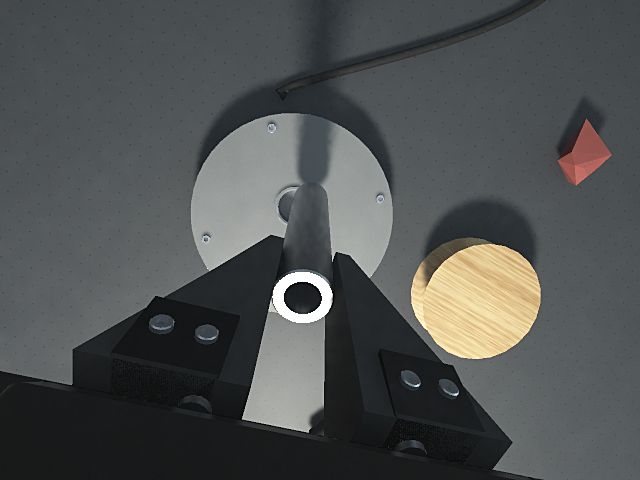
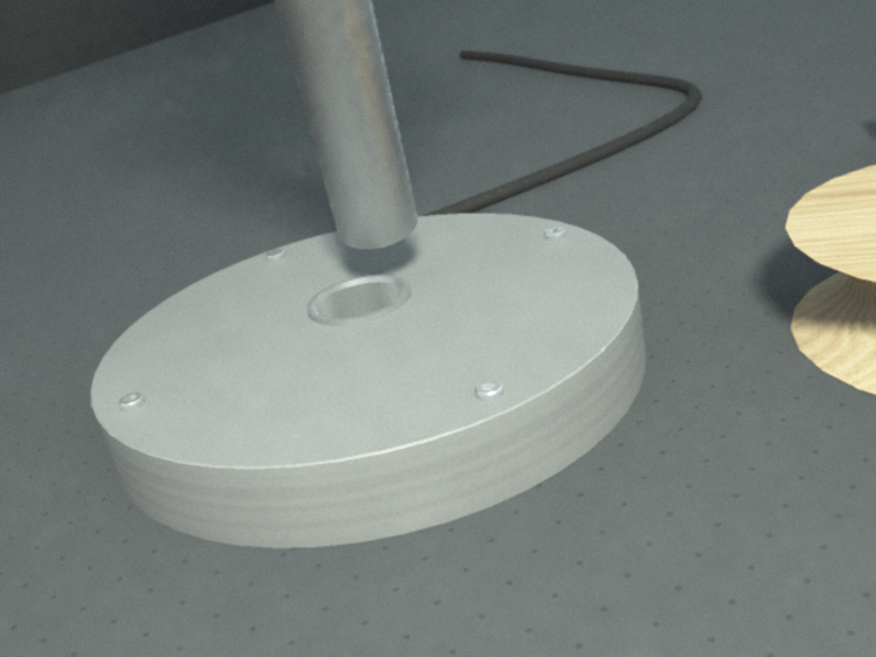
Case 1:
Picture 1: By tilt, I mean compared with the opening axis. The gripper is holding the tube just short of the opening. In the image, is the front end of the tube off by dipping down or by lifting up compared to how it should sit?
up
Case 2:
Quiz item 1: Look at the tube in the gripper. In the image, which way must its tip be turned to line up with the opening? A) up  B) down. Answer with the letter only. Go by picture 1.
B
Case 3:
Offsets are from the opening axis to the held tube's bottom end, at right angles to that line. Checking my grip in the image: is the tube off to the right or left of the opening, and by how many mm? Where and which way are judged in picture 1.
Right, 10 mm
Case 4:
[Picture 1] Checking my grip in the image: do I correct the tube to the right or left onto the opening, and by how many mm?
Left, 10 mm
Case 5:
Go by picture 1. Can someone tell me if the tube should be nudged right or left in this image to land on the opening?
It should be nudged left.
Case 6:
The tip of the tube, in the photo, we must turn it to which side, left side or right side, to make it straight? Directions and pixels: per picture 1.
left
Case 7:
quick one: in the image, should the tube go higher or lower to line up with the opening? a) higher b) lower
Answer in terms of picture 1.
b
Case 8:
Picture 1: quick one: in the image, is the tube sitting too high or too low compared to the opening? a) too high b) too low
a
